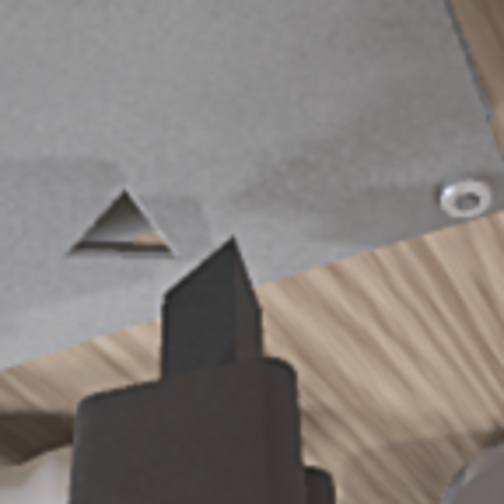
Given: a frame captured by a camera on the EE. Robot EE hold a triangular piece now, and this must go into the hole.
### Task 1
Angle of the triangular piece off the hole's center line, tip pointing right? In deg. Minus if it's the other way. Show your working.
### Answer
Tip at (219, 278)
10 mm back along its center line: (220, 338)
If it were straight, that would be at (222, 348)
The difference has a component of 3.1 px left
At about 9.17 px/mm, that's 3.1 / 9.17 = 0.3 mm
Its rear end leans asin(0.3 / 10) = 2° that way, so its tip points right
Answer: 2
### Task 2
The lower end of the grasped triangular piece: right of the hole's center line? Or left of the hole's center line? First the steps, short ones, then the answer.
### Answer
Tip at (219, 278), hole at (123, 234)
Gap along the axis ≈ 7.9 mm
Pushed straight in, it lands at (217, 228)
Its miss has a component of 94.0 px right
Scale that way ≈ 8.41 px/mm
Offset = 94.0 / 8.41 = 11.2 mm
Answer: right
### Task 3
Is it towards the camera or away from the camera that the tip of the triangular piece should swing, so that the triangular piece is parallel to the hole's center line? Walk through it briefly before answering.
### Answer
Tip at (219, 278)
10 mm back along its center line: (220, 338)
If it were straight, that would be at (222, 348)
The difference has a component of 8.9 px towards the camera
At about 5.57 px/mm, that's 8.9 / 5.57 = 1.6 mm
Its rear end leans asin(1.6 / 10) = 9° that way, so its tip points away from the camera
Answer: towards
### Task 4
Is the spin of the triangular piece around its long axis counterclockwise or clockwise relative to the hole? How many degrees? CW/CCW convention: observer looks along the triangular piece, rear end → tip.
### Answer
clockwise, 8°
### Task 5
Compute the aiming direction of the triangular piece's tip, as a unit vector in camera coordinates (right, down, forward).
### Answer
[-0.01, -0.75, 0.66]
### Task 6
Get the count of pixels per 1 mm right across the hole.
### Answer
8.4
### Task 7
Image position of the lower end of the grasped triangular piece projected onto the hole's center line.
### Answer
(122, 285)
